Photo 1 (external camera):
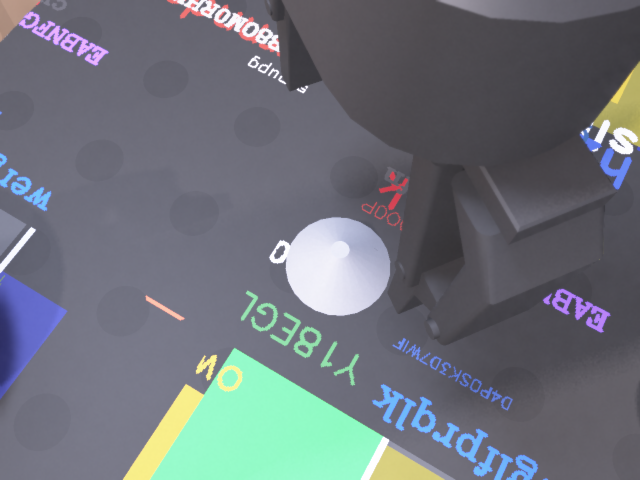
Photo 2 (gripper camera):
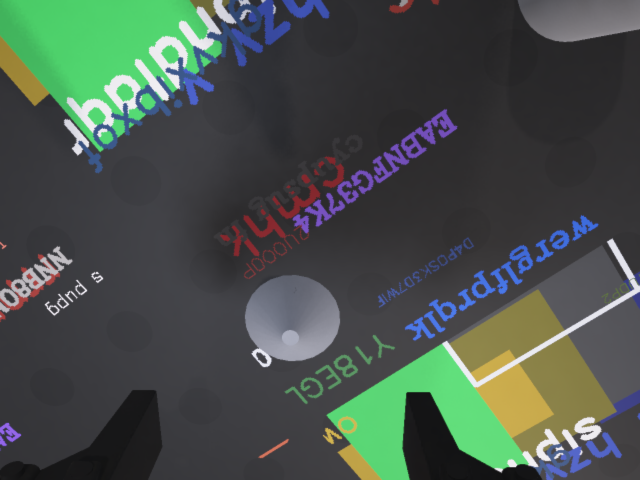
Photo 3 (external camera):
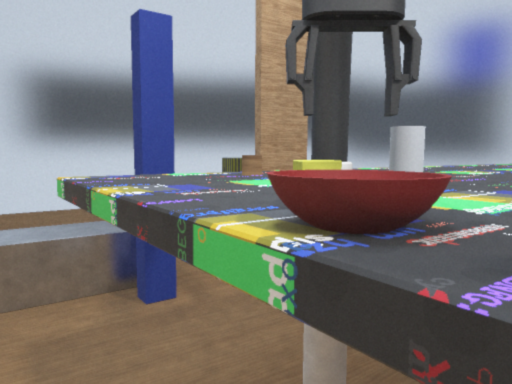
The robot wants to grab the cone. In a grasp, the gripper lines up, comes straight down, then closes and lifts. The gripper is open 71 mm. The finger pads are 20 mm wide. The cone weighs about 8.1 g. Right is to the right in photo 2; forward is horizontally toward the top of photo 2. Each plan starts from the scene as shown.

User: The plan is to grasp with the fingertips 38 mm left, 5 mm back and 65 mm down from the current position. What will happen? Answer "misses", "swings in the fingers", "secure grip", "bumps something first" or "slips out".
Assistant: bumps something first

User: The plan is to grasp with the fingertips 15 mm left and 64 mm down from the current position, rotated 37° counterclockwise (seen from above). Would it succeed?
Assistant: No.
